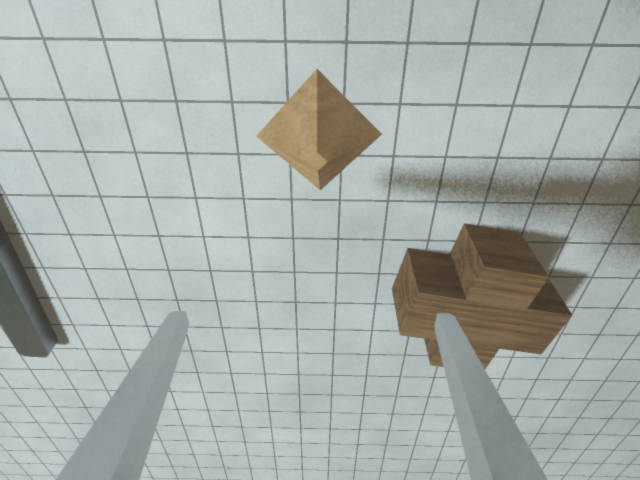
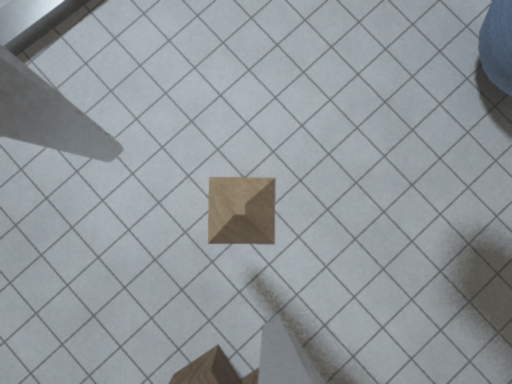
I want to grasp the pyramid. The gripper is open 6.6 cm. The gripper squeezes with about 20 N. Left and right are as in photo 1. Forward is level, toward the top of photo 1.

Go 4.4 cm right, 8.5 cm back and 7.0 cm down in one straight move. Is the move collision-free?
No.
